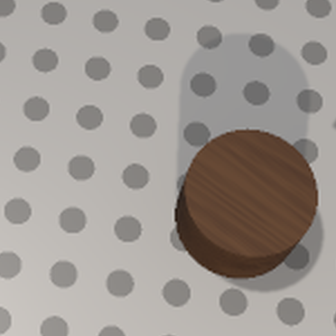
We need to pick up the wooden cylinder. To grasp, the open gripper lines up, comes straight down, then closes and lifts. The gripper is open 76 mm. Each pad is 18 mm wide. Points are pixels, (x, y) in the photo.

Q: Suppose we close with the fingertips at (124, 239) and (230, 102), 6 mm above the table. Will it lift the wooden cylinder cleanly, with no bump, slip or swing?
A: No.
